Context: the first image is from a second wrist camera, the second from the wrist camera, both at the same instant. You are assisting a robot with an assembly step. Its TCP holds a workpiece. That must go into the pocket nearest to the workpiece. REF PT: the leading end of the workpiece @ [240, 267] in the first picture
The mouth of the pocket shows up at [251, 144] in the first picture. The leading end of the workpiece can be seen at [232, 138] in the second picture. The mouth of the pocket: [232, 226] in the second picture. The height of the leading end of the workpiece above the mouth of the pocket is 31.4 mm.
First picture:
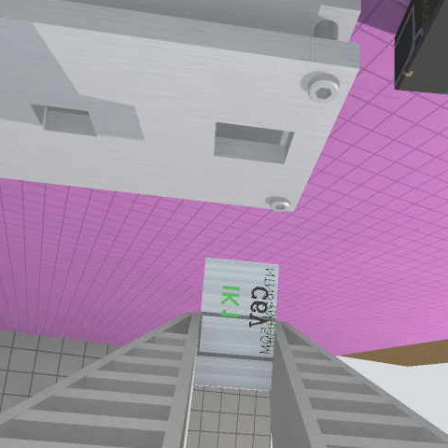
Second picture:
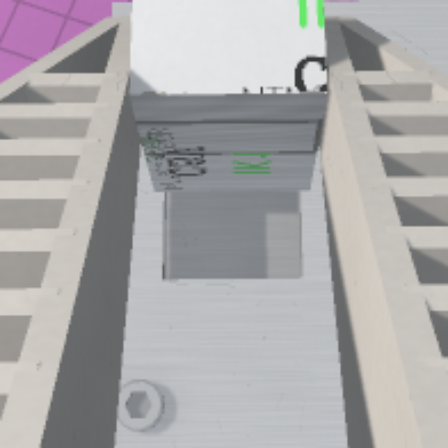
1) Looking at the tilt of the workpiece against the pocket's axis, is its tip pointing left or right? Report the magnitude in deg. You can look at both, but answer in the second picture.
0°
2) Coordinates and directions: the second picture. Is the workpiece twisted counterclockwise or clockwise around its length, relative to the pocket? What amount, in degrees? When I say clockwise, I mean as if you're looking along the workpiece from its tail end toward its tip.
0°
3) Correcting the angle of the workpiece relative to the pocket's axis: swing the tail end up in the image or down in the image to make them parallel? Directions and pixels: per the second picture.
down
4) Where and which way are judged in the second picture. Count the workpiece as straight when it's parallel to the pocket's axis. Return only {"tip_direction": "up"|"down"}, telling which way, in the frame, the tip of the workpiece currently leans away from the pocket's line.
{"tip_direction": "down"}
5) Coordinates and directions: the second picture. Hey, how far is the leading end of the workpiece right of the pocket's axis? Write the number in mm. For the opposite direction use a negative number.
0
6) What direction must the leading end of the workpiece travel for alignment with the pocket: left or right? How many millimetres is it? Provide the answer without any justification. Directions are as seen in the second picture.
0 mm
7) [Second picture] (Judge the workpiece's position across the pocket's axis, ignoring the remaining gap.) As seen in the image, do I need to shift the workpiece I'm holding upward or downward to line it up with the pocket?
downward
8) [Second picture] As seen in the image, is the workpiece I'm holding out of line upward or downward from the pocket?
upward
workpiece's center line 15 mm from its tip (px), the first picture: [235, 328]
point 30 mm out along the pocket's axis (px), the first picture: [242, 257]
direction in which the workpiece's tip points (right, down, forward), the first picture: [0.08, -0.98, 0.16]
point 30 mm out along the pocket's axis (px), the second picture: [231, 173]
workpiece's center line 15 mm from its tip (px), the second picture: [230, 88]
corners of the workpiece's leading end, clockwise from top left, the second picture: [157, 88], [306, 87], [310, 190], [154, 192]
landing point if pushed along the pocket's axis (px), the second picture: [232, 200]
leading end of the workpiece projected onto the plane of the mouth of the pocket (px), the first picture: [250, 152]
